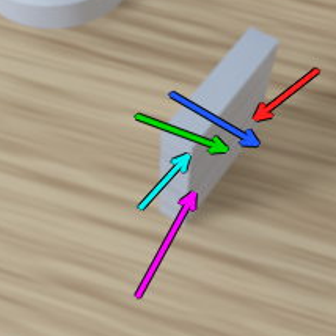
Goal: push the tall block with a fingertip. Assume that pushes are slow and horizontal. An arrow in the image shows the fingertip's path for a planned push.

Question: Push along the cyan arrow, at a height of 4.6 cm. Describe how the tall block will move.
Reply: It slides along with almost no turn.
